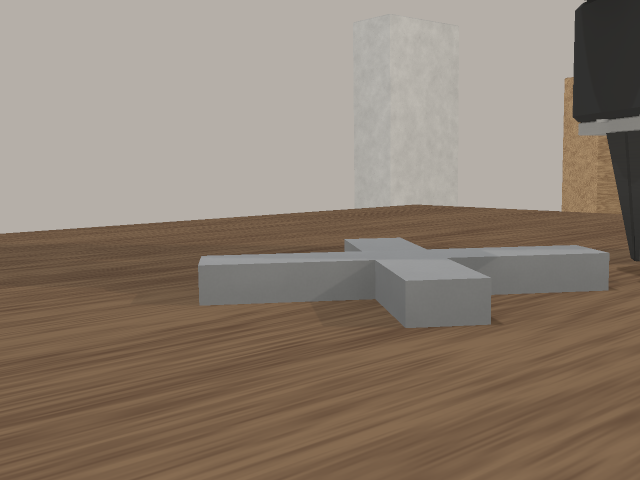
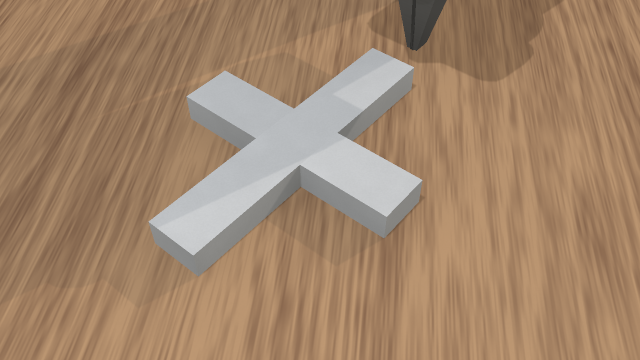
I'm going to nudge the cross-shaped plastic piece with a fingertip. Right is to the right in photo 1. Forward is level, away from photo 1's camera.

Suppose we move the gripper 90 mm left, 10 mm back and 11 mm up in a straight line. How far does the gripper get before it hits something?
About 19 mm
